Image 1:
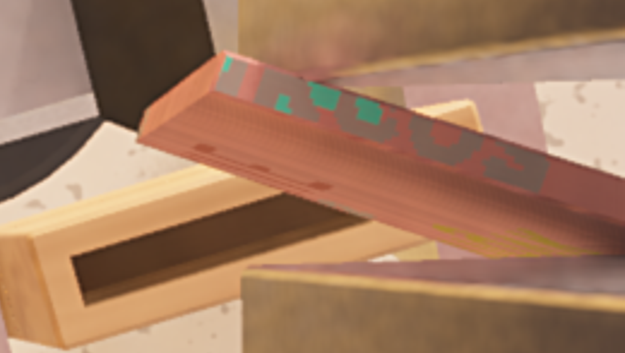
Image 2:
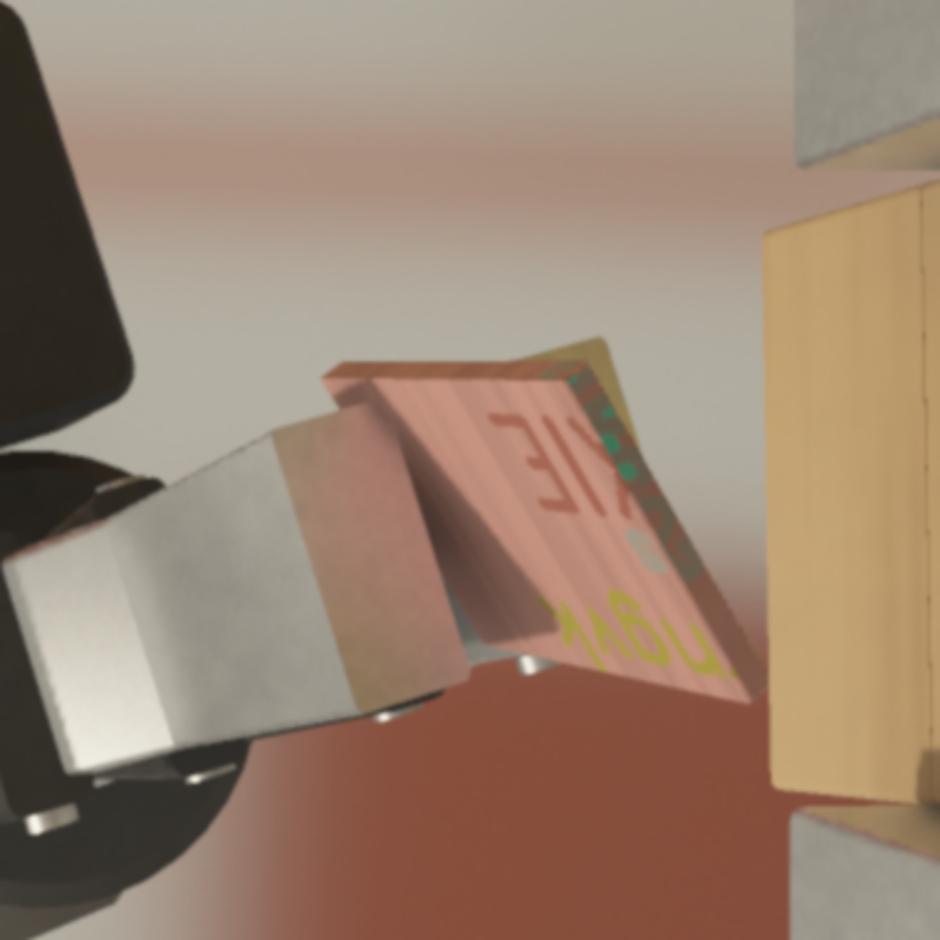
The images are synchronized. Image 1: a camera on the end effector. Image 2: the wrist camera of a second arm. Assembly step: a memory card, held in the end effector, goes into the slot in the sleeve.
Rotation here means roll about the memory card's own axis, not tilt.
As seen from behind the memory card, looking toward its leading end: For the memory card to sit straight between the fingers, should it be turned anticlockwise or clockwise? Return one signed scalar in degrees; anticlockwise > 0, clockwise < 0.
20
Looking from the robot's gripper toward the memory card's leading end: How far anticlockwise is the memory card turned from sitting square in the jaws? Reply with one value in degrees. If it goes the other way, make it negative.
-20
